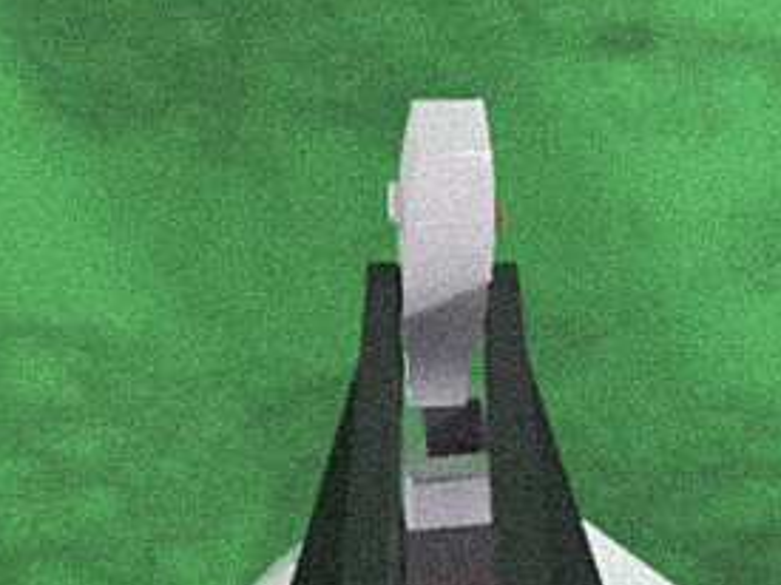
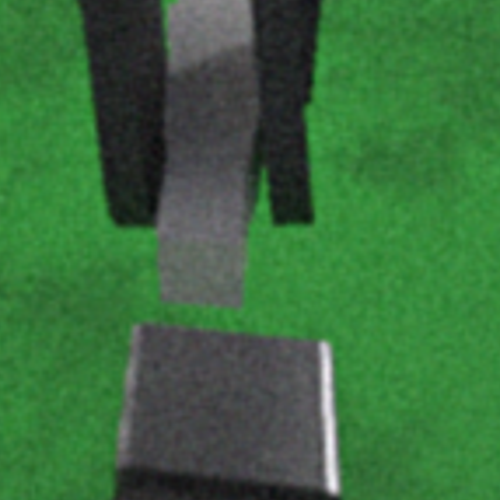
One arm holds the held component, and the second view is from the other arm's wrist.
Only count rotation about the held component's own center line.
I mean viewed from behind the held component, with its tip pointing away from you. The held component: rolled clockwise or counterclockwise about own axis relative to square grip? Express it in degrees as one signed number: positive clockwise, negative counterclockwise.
-4
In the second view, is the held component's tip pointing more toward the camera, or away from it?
toward
